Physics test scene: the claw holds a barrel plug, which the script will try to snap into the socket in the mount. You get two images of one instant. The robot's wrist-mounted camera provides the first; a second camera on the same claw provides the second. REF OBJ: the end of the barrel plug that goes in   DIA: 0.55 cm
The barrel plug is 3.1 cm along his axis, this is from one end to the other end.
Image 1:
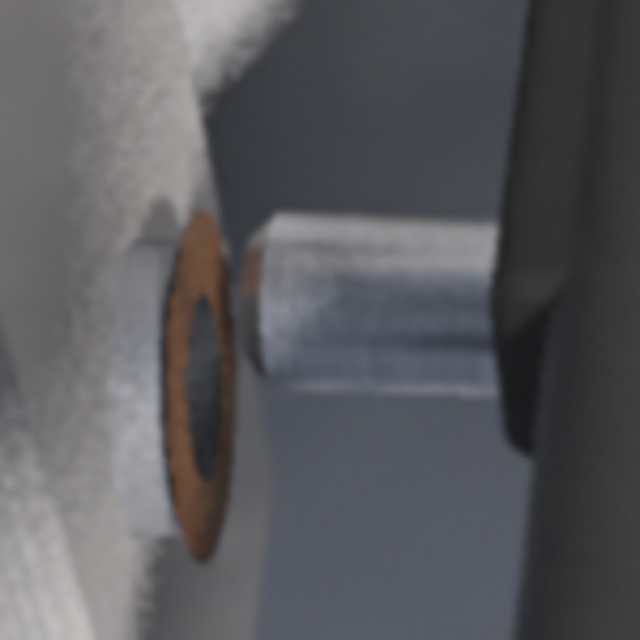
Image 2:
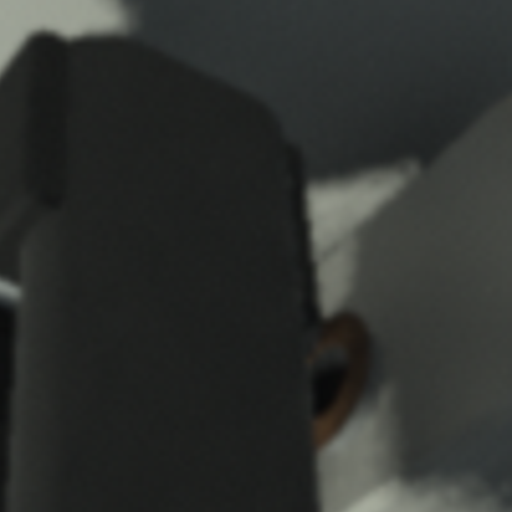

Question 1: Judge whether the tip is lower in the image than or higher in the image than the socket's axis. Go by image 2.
higher
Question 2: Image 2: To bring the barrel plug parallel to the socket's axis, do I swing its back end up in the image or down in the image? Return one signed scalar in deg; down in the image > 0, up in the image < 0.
-2
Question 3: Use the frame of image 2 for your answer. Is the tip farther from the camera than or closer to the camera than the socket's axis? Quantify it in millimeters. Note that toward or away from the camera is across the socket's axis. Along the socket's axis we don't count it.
farther, 2.6 mm
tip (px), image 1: (252, 300)
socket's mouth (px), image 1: (203, 387)
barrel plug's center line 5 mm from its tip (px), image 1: (411, 303)
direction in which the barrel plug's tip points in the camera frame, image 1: [-1.00, -0.02, 0.05]
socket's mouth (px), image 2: (321, 383)
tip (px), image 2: (305, 340)
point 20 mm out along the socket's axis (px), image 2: (75, 275)
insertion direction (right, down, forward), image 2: [0.87, 0.38, 0.31]
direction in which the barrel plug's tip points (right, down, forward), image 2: [0.88, 0.35, 0.33]
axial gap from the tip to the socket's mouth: 1.1 mm
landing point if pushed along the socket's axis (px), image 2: (318, 345)
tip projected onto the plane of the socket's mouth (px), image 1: (215, 300)
